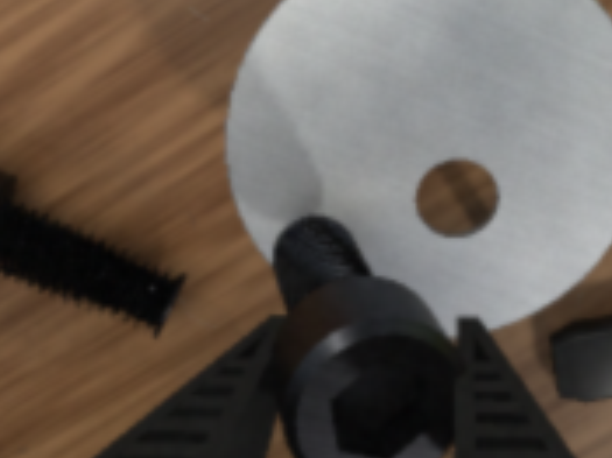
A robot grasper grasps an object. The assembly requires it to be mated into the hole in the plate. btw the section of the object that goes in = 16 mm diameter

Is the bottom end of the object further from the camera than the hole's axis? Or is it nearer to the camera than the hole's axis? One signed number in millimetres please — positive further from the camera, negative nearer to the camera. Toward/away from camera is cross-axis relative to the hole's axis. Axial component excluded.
5.2
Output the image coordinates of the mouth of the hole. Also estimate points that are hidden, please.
(457, 199)
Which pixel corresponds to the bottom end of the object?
(313, 253)
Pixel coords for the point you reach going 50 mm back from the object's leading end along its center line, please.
(370, 386)
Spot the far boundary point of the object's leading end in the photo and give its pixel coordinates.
(317, 289)
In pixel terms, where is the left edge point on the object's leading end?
(274, 260)
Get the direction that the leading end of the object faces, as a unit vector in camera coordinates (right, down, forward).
[-0.27, -0.22, 0.94]
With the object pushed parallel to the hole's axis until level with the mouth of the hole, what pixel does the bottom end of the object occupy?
(315, 236)
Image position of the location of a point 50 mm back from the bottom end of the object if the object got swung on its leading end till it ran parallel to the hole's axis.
(294, 409)
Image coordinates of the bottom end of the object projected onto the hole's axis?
(461, 213)
